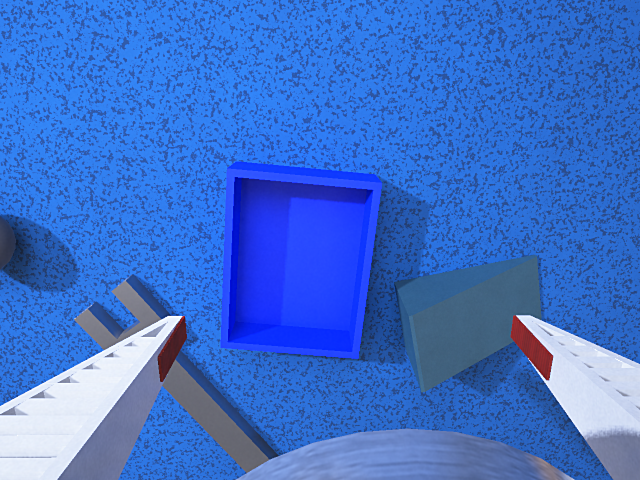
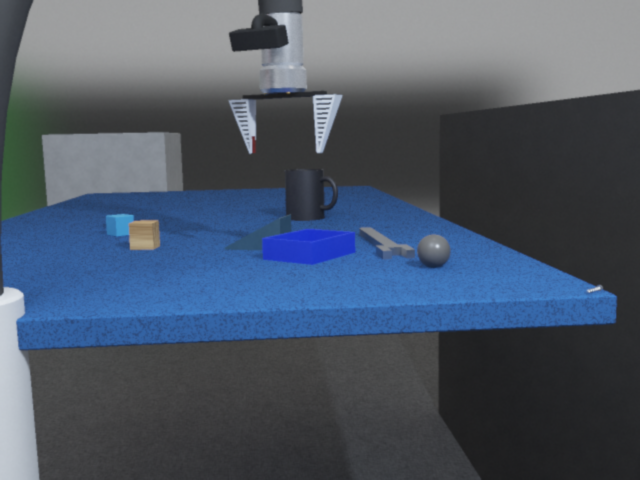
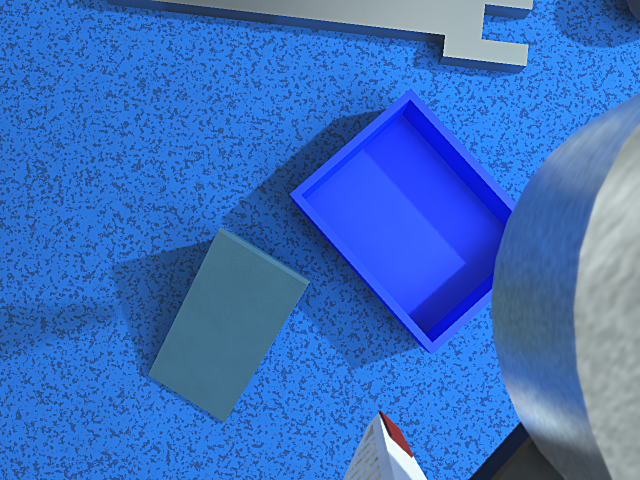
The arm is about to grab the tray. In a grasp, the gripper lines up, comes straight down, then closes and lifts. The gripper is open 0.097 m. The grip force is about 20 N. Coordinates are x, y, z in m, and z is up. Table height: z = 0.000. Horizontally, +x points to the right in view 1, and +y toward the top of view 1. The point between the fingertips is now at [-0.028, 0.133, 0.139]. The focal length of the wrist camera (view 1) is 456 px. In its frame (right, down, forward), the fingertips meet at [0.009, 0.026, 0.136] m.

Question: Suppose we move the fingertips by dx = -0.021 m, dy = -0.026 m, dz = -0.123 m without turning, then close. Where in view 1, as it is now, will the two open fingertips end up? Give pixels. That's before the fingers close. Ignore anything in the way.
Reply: [211, 265] and [380, 265]

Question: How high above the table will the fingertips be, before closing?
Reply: 0.016 m

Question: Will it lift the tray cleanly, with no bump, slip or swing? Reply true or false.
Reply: true
